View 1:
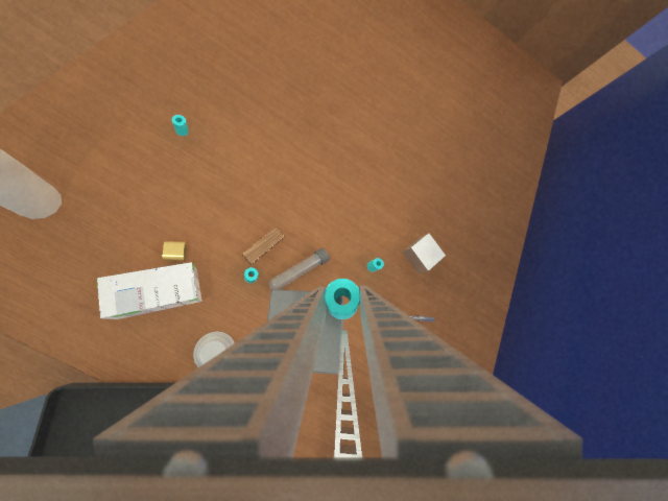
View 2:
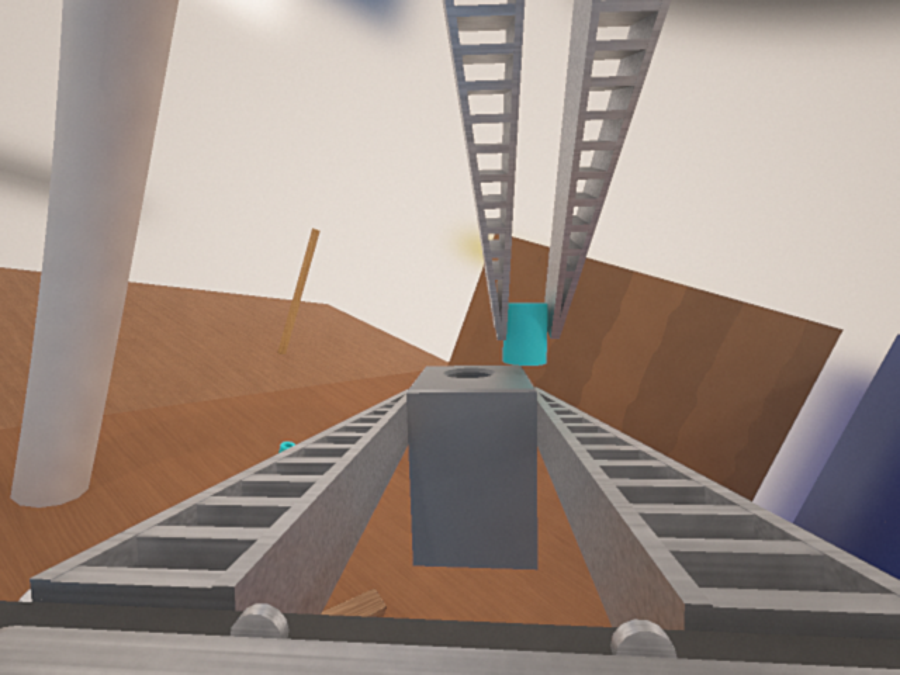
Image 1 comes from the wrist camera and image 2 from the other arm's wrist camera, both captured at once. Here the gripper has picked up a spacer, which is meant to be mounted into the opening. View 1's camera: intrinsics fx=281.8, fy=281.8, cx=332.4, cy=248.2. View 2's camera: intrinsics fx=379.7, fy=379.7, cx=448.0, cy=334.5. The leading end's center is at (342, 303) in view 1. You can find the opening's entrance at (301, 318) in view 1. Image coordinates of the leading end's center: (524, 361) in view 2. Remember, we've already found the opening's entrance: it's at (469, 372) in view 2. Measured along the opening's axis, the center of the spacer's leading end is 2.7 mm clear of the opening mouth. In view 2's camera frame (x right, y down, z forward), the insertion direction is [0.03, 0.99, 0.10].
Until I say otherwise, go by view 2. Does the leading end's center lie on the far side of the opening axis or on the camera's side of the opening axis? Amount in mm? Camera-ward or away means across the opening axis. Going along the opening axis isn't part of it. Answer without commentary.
11.5 mm to the far side

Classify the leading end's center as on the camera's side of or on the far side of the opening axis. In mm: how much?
11.5 mm to the far side

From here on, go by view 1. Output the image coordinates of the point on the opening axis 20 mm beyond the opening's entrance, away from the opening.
(295, 315)

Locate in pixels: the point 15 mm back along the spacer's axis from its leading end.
(342, 299)

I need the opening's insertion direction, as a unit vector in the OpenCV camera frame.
[0.06, 0.33, 0.94]

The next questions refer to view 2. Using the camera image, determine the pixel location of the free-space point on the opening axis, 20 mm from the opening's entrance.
(468, 326)

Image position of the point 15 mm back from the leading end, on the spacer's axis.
(525, 328)

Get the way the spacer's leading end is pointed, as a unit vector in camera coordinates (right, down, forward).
[0.00, 0.99, 0.10]

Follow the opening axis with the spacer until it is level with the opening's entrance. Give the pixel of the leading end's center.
(524, 367)

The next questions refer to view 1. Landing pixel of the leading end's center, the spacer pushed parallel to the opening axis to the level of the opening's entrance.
(342, 304)
